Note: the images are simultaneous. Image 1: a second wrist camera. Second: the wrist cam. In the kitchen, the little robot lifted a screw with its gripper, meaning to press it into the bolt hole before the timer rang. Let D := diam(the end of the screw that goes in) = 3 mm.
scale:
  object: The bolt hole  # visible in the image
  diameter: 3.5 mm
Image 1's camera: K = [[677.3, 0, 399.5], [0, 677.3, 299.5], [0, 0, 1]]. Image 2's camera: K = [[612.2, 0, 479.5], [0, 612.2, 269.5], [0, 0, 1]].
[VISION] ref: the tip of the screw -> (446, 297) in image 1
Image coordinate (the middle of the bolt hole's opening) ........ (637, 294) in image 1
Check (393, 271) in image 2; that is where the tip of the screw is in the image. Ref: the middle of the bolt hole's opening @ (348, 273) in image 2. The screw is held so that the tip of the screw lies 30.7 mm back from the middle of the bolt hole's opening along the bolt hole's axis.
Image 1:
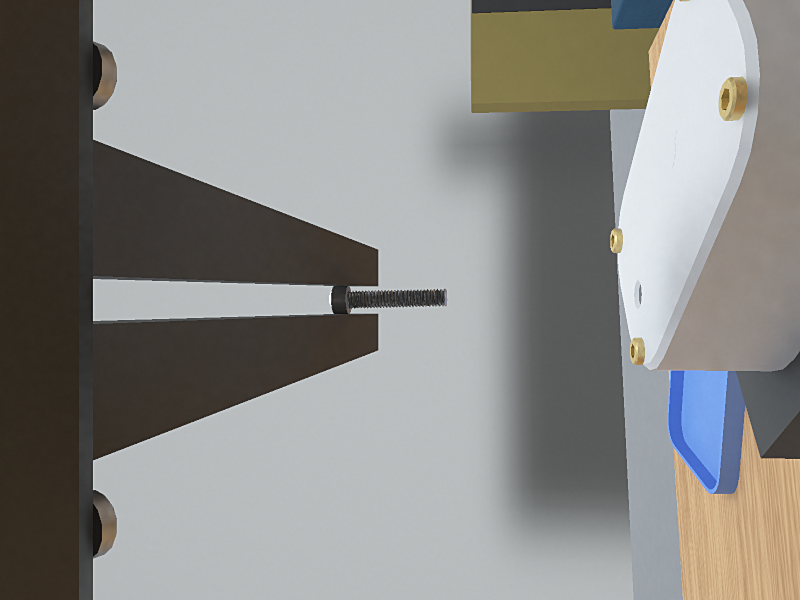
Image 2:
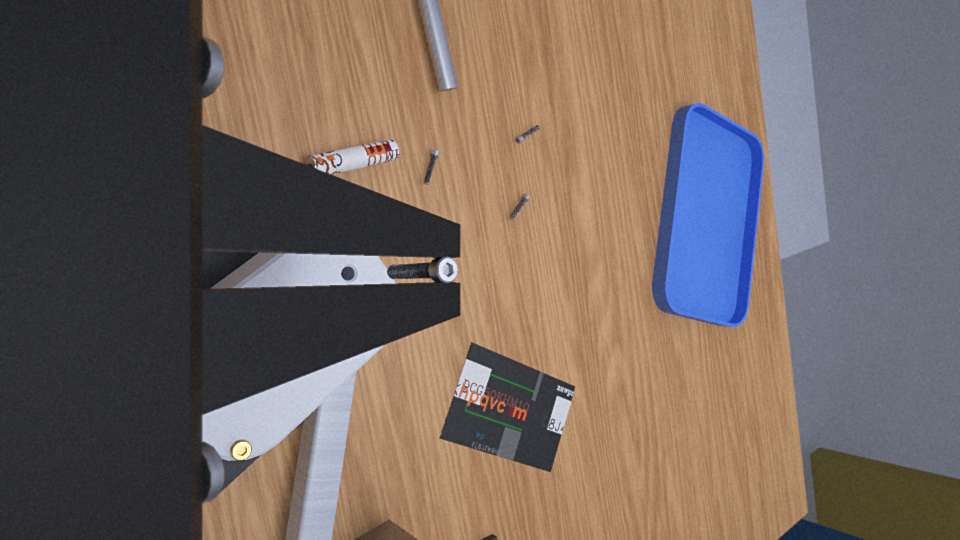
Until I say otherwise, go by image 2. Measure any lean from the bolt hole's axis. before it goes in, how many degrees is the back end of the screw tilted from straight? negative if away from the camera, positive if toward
-3°
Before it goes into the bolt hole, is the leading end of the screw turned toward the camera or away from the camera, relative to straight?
toward
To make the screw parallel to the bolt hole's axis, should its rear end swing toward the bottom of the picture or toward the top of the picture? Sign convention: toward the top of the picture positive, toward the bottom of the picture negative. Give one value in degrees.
-1
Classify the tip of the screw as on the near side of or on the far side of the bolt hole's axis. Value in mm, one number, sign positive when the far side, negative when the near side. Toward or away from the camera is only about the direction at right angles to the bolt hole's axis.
-4
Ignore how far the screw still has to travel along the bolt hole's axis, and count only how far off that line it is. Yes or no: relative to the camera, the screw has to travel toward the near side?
No
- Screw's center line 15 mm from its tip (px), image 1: (354, 299)
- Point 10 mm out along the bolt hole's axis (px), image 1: (574, 294)
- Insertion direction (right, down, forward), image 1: [1.00, 0.00, -0.09]
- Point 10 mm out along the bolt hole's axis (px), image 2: (366, 273)
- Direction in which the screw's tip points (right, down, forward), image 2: [-0.63, 0.02, 0.78]
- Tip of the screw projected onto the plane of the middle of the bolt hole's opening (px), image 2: (333, 271)
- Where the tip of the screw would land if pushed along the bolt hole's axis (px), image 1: (644, 297)
